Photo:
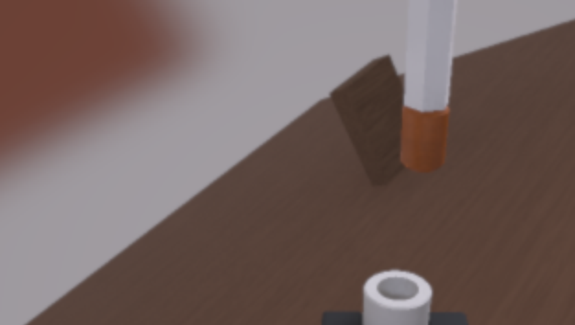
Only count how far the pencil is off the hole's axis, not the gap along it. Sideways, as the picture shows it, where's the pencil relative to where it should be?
Too far right
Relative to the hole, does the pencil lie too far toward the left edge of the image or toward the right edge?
It lies too far toward the right edge.
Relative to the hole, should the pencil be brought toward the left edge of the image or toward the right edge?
It should be brought toward the left edge.
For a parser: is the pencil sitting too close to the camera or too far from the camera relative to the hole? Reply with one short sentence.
It is too far from the camera.
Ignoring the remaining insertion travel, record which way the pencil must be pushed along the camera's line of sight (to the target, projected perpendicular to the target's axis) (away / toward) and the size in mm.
Toward, 6.2 mm
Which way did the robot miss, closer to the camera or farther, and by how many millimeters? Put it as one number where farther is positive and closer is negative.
+6.2 mm
